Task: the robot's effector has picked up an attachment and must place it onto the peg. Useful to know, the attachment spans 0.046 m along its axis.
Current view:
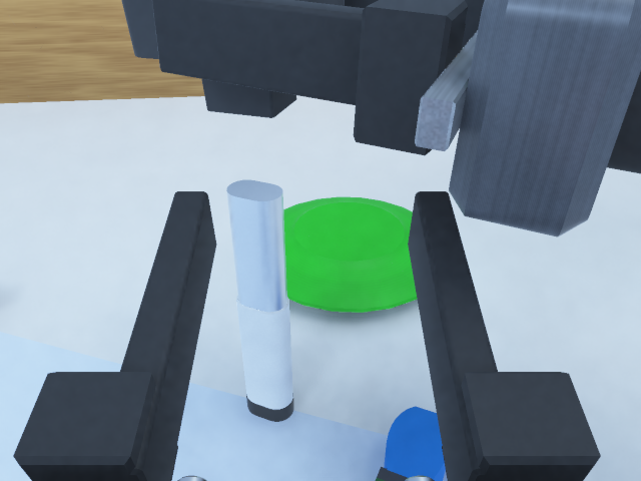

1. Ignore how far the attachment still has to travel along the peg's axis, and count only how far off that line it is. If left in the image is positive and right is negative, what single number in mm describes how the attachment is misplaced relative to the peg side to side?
-1 mm

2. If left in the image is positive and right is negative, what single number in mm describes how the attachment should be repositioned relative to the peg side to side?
+1 mm

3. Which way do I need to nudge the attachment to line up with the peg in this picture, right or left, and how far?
Left, 1 mm

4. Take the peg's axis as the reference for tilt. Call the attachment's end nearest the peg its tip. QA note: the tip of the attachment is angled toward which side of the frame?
Right

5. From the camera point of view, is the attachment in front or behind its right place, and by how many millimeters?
Behind, 6 mm
